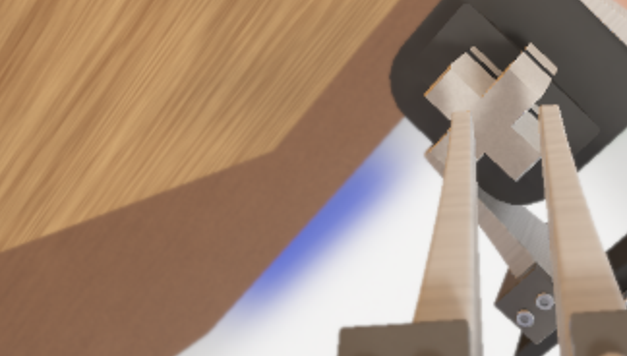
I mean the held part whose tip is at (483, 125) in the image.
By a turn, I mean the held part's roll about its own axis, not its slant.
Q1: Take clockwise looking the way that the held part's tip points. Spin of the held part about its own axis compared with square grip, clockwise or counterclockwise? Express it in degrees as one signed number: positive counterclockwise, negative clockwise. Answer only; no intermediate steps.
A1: 0.6
